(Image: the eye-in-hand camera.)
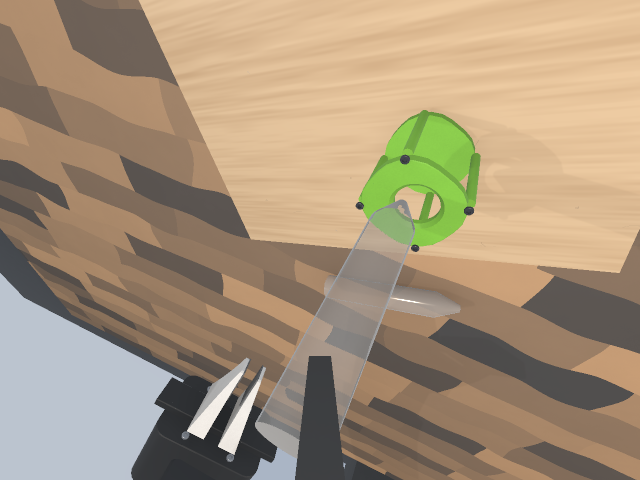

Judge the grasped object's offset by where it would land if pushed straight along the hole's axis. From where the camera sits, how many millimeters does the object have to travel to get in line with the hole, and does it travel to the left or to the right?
7 mm, to the right

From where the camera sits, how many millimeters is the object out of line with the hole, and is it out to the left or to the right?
7 mm, to the left

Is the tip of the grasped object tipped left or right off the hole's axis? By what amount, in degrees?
3 degrees right

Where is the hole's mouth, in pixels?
(415, 207)

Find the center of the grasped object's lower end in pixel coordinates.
(402, 204)

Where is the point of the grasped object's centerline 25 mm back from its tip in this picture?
(387, 234)

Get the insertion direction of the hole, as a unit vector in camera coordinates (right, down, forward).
[0.38, -0.64, 0.67]

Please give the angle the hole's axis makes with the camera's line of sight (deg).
36

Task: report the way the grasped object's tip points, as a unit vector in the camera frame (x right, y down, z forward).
[0.42, -0.63, 0.65]

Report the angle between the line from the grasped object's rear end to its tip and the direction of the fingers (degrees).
25

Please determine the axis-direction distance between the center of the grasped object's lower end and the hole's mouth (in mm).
0

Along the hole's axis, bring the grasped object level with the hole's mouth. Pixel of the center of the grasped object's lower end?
(402, 203)
